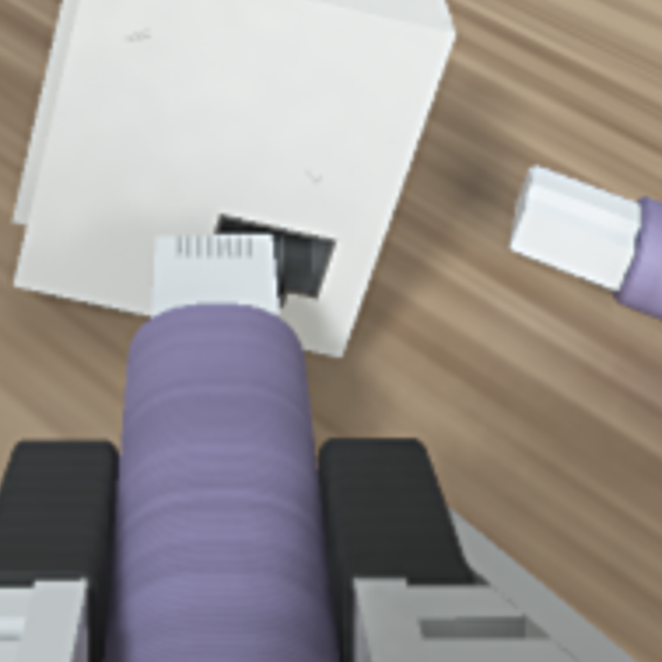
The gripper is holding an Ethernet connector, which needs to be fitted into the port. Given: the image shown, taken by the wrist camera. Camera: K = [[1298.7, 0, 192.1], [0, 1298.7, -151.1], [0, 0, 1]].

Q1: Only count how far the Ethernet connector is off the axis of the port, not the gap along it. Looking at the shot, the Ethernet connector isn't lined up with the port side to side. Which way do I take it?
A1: Right
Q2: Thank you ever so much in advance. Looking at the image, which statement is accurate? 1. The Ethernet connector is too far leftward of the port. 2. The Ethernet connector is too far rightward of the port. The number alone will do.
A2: 1
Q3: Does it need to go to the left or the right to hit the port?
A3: right
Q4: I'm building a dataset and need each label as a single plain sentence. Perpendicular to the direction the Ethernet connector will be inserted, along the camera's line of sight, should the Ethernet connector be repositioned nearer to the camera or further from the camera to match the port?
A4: It should be repositioned further from the camera.
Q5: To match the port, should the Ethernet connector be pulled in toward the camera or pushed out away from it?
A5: Pushed out
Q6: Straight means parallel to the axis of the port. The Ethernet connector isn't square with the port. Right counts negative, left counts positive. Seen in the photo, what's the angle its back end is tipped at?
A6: -1.9°
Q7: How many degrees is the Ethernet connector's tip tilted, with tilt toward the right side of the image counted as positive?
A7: -1.9°
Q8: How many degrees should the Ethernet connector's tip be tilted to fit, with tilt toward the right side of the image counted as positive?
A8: 1.9°
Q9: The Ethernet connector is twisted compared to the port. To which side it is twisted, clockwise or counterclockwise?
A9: Counterclockwise
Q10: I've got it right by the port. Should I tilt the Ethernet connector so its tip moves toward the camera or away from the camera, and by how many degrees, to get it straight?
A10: Tip toward the camera, 3.1°
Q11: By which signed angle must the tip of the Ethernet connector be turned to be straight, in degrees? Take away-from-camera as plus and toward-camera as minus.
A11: -3.1°
